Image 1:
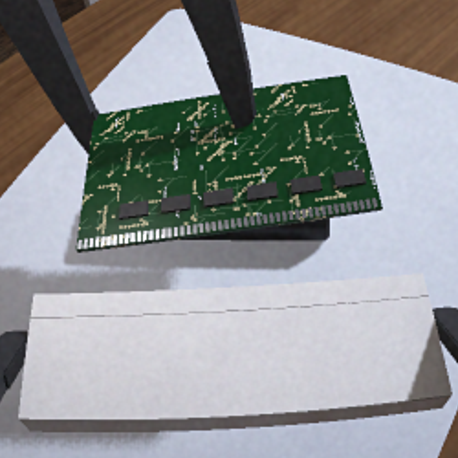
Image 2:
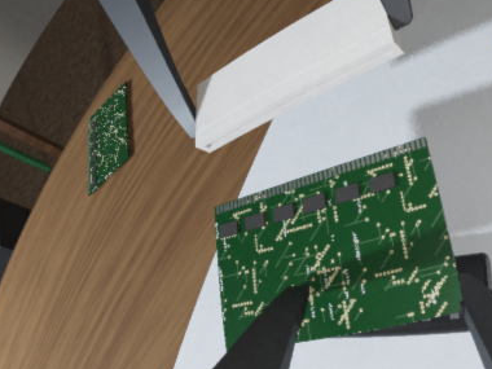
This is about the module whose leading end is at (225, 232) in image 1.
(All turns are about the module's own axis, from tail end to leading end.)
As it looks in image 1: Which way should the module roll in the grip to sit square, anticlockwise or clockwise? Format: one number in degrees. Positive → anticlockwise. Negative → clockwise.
20.3
